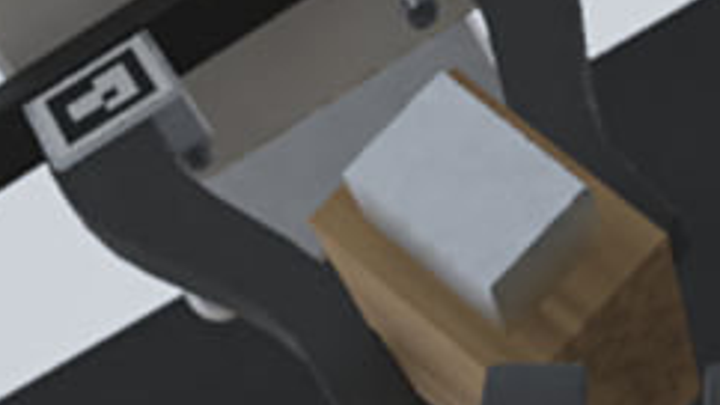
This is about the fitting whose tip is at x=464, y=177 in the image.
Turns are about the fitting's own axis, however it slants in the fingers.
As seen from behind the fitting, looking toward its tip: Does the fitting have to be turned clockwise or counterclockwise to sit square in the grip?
counterclockwise

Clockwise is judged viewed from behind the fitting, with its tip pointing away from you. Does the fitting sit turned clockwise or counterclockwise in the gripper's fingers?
clockwise

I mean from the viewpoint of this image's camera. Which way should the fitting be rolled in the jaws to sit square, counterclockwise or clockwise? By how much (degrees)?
15.0° clockwise

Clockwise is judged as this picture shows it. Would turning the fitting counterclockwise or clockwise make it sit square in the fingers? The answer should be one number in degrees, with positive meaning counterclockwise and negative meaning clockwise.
-15.0
